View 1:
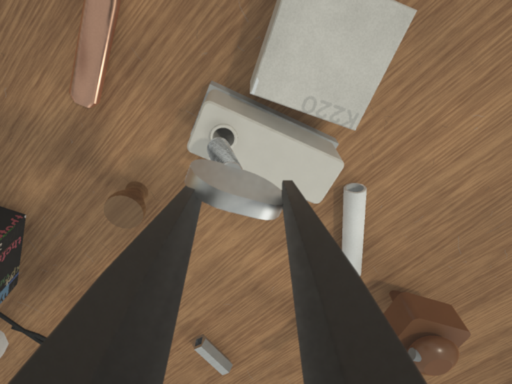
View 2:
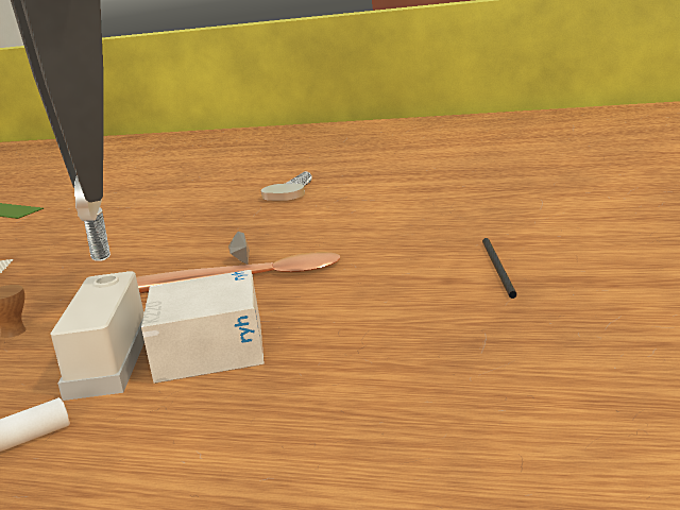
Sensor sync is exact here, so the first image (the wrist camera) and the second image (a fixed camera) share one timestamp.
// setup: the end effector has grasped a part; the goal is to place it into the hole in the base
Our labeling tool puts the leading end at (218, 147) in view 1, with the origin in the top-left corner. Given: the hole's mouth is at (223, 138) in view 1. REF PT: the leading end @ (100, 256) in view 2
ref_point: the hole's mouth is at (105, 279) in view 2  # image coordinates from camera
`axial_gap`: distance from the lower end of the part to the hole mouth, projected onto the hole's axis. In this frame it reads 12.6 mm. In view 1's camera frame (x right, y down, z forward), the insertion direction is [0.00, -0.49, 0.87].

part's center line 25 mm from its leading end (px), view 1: (229, 172)
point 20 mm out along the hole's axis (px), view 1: (219, 154)
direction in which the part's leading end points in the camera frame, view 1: [-0.25, -0.47, 0.84]
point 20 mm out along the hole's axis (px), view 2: (97, 243)
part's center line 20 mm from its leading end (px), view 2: (94, 223)
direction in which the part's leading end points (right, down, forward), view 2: [0.02, 0.84, 0.54]
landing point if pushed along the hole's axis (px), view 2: (105, 278)
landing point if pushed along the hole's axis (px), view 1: (220, 137)

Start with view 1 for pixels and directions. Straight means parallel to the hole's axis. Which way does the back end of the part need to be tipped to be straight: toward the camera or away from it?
The back end needs to be tipped away from the camera.

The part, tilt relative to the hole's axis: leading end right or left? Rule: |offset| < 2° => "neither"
left

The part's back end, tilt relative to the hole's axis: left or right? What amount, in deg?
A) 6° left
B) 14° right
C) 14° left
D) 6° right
B
